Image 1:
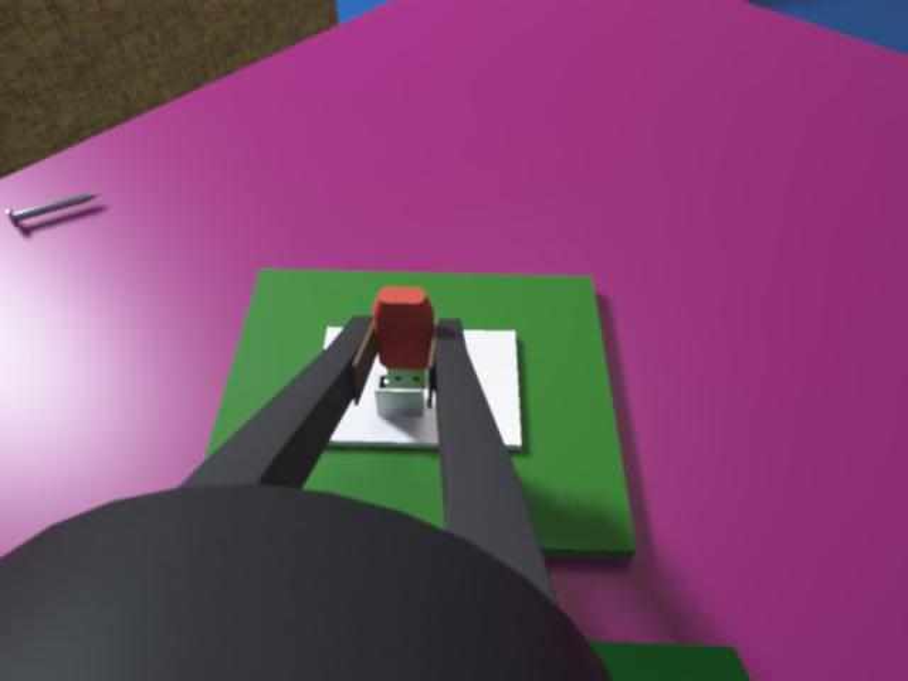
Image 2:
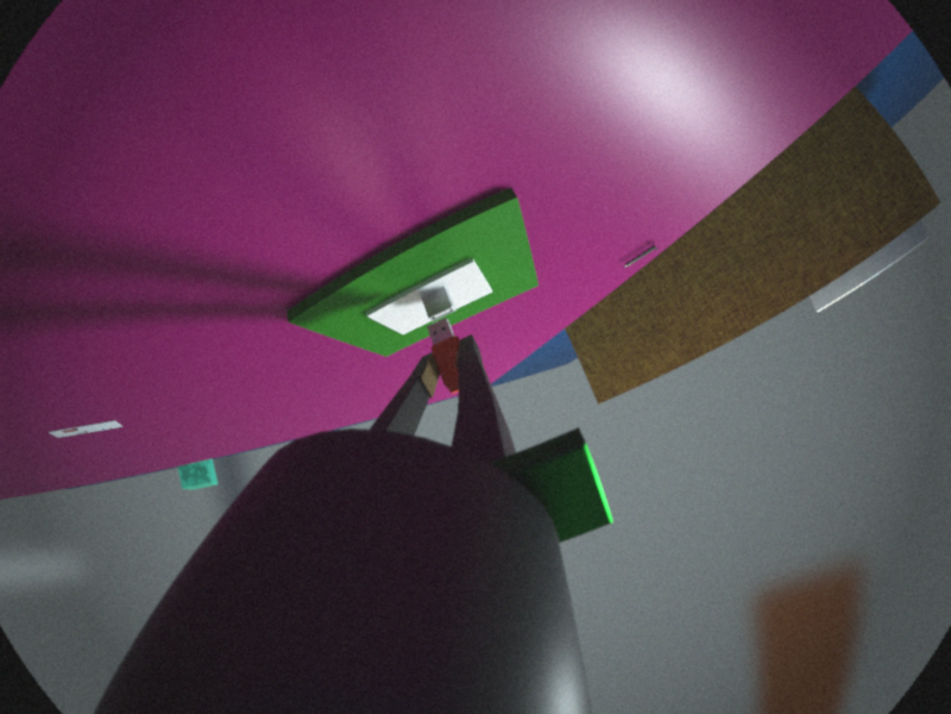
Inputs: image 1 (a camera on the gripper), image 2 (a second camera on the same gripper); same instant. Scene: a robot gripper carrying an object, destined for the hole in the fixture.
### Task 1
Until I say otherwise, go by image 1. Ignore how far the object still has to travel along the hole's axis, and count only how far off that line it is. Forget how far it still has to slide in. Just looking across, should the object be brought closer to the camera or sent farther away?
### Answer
farther away
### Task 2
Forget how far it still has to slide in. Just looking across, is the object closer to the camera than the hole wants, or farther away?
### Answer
closer
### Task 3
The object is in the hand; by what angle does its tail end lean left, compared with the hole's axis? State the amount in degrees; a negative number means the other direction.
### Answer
0
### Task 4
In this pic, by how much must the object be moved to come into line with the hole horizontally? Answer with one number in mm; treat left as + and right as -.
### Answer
+2.9 mm
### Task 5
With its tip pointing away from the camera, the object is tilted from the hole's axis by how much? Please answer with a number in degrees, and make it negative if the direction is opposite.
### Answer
0
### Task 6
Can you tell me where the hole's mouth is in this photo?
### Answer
x=399, y=382
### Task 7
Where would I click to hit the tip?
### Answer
x=408, y=383
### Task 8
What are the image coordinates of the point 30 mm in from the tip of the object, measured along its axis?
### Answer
x=403, y=319
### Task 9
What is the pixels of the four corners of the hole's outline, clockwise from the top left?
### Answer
x=380, y=375, x=419, y=376, x=418, y=389, x=378, y=388
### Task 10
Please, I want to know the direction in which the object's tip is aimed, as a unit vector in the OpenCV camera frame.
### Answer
[-0.01, 0.63, 0.78]
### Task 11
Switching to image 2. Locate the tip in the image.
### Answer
x=437, y=322
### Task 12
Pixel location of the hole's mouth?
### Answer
x=442, y=314
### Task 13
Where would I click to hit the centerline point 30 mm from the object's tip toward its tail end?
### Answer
x=455, y=372
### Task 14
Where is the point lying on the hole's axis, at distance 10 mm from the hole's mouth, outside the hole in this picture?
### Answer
x=448, y=329
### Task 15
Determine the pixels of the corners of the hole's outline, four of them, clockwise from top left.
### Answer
x=431, y=317, x=450, y=308, x=453, y=310, x=434, y=320
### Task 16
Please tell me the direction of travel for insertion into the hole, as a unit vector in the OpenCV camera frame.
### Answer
[-0.35, -0.90, 0.25]
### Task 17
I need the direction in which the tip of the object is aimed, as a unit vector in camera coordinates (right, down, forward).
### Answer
[-0.35, -0.90, 0.25]
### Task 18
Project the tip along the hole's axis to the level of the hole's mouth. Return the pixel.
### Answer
x=434, y=315
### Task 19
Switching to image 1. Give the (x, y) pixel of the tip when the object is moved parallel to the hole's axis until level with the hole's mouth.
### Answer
x=409, y=392
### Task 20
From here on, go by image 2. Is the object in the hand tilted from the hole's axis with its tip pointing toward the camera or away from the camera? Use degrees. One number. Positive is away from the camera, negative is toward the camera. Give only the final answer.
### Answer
0
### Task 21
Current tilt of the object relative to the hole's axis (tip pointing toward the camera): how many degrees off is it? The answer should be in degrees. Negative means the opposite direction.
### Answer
0
